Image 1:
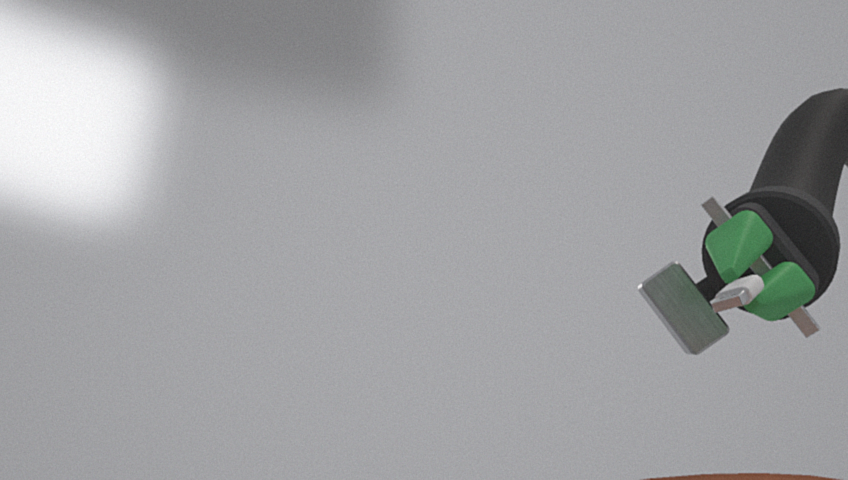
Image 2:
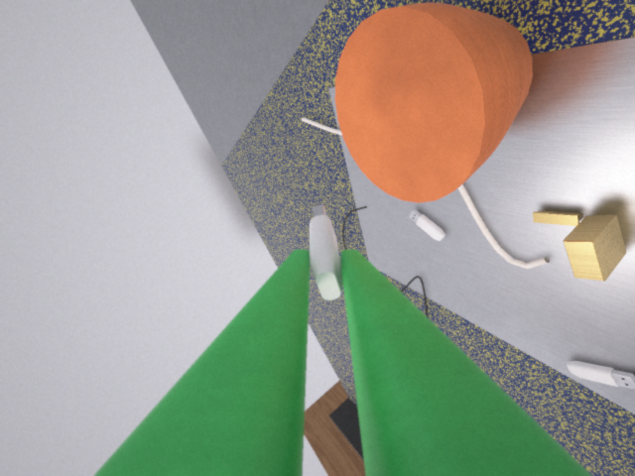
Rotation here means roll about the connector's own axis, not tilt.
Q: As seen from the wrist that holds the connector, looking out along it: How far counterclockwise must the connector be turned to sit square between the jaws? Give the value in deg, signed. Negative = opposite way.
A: -17
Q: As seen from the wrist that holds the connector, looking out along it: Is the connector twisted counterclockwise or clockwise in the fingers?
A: Counterclockwise
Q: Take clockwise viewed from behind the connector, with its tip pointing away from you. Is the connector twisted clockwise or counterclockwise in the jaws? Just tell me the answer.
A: Counterclockwise
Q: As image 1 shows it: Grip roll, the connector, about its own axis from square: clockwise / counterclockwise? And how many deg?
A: 17 degrees clockwise
